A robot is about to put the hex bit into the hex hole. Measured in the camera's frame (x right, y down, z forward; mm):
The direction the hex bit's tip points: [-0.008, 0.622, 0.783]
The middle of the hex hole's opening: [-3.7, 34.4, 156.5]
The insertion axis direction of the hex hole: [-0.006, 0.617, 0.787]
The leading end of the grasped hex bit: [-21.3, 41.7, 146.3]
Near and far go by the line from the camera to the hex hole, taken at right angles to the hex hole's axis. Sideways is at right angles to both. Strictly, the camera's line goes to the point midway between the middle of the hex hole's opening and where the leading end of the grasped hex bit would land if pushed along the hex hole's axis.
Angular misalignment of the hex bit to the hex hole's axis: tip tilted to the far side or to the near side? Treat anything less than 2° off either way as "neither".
neither
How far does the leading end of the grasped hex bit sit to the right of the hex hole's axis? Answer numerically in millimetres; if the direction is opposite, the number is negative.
-19.5
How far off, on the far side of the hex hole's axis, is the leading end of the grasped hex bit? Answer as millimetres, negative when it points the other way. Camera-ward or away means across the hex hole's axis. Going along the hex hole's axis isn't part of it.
-8.6
